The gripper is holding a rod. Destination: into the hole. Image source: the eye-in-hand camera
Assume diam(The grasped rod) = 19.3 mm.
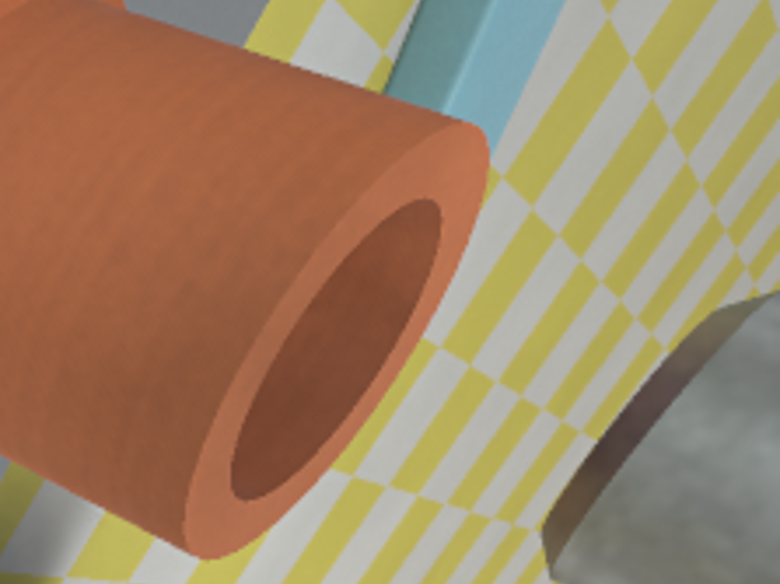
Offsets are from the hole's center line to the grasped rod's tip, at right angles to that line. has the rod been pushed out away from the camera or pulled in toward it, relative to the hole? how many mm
pulled in toward the camera, 3.3 mm

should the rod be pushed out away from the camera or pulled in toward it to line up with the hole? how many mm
pushed out away from the camera, 3.3 mm

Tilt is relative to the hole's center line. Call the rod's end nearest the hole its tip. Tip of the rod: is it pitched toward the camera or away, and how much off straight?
Toward, 2.9°

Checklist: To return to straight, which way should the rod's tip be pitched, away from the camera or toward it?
The tip should be pitched 2.9° away from the camera.

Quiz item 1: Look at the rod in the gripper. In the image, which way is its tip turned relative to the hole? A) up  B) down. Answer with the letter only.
A

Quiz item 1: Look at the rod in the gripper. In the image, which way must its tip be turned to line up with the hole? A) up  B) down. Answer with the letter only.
B

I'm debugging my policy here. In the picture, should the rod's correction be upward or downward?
Downward

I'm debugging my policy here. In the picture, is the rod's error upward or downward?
Upward

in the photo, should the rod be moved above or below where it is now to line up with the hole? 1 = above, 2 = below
2
